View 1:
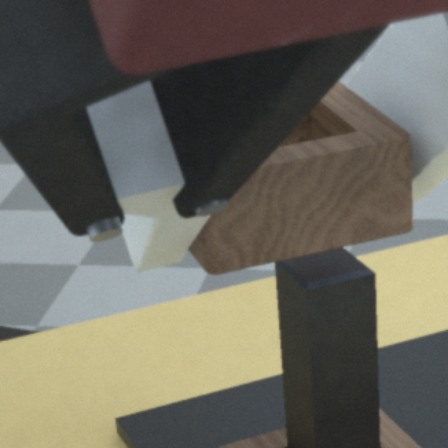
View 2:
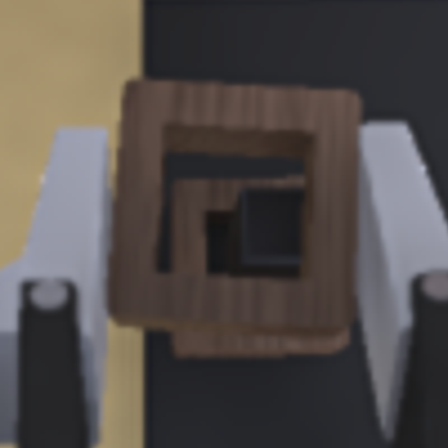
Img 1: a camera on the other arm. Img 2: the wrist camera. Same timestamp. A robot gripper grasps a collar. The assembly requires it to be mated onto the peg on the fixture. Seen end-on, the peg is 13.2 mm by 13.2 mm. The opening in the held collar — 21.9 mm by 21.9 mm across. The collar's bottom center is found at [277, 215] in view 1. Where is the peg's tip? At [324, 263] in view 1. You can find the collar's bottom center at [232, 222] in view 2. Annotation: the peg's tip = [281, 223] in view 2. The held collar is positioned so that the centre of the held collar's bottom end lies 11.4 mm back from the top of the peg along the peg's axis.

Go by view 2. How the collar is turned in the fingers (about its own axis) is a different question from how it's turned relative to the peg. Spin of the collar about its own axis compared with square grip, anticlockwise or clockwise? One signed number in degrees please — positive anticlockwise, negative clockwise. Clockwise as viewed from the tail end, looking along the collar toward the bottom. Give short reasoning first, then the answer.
Across its bottom, its midline runs from [119, 215] to [344, 228]
Square in the fingers, that would run from [119, 224] to [344, 220]
So it's rolled about 4° clockwise
So: -4

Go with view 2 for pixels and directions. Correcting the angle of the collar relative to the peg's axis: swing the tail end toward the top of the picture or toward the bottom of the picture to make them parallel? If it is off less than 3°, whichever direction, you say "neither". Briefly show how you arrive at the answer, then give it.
Bottom at [232, 222]
10 mm back along its center line: [234, 209]
If it were straight, that would be at [236, 210]
The difference has a component of 0.6 px toward the top of the picture
At about 6.64 px/mm, that's 0.6 / 6.64 = 0.1 mm
Its tail end leans asin(0.1 / 10) = 1° that way, so its bottom points toward the bottom of the picture
So: neither

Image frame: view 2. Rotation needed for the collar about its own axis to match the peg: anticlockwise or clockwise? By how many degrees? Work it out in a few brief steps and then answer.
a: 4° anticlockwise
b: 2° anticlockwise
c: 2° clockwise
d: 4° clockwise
Across its bottom, its midline runs from [119, 215] to [344, 228]
Matched to the peg, that would run from [119, 224] to [344, 220]
So it's rolled about 4° clockwise
So: a

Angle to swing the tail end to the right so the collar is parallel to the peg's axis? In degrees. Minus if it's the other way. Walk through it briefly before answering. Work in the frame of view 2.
Bottom at [232, 222]
10 mm back along its center line: [234, 209]
If it were straight, that would be at [236, 210]
The difference has a component of 1.5 px to the left
At about 6.81 px/mm, that's 1.5 / 6.81 = 0.2 mm
Its tail end leans asin(0.2 / 10) = 1° that way, so its bottom points to the right
So: 1

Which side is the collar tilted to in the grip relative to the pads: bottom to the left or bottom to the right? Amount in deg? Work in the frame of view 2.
0°

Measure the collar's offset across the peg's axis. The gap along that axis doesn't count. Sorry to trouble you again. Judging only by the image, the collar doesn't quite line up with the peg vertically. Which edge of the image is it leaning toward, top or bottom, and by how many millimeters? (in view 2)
Bottom, 1.9 mm
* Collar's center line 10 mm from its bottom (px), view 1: [272, 157]
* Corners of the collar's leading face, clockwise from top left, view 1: [147, 200], [336, 162], [417, 231], [208, 277]
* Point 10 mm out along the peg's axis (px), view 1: [321, 208]
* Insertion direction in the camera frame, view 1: [0.03, 0.83, 0.55]
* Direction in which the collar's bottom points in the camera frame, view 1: [0.05, 0.83, 0.56]
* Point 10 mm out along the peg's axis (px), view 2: [288, 212]
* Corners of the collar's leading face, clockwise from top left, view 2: [128, 108], [346, 121], [340, 339], [110, 326]
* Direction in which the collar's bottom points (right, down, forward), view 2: [0.01, 0.42, 0.91]
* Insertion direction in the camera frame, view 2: [-0.01, 0.41, 0.91]
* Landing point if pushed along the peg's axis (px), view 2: [227, 235]
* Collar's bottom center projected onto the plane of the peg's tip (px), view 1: [282, 278]
